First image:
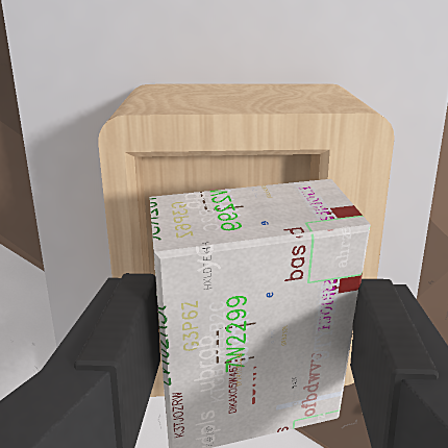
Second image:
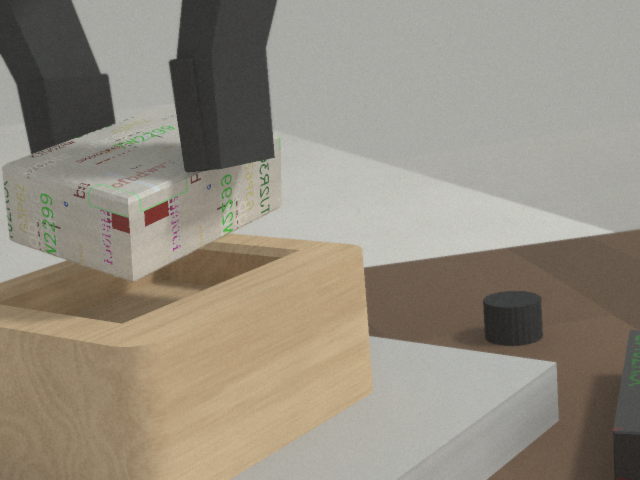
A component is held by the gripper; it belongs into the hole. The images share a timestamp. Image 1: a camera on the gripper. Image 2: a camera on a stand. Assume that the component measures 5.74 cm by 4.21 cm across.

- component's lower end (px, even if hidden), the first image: [241, 284]
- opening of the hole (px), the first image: [229, 264]
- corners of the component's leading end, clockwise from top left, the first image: [154, 198], [325, 180], [306, 349], [166, 376]
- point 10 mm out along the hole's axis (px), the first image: [230, 286]
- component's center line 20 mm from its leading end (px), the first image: [262, 347]
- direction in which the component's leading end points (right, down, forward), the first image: [-0.24, -0.40, 0.88]
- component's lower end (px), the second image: [150, 225]
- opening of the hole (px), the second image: [141, 274]
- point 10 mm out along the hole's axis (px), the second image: [137, 237]
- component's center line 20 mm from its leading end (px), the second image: [145, 152]
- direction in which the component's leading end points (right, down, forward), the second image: [0.00, 0.92, 0.40]
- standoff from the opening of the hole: 0.0127 m
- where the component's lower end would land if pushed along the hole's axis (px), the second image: [155, 272]
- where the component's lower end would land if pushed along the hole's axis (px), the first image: [238, 256]
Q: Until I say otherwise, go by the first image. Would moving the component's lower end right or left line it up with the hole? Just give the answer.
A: left
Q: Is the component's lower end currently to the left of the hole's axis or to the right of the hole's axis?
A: right
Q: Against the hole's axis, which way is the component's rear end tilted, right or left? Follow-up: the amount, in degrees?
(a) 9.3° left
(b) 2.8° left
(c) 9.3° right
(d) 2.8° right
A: c
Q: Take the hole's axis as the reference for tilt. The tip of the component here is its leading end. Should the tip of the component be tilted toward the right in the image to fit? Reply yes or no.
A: yes
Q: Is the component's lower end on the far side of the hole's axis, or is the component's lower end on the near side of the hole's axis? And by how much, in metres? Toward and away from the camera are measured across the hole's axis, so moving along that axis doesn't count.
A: near side, 0.0024 m
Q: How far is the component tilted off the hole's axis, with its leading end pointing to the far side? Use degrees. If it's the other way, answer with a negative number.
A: -6.1
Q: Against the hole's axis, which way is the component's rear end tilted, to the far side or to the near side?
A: far side
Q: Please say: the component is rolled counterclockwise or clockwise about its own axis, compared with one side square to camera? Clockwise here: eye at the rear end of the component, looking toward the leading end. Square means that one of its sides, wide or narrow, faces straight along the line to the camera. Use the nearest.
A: clockwise
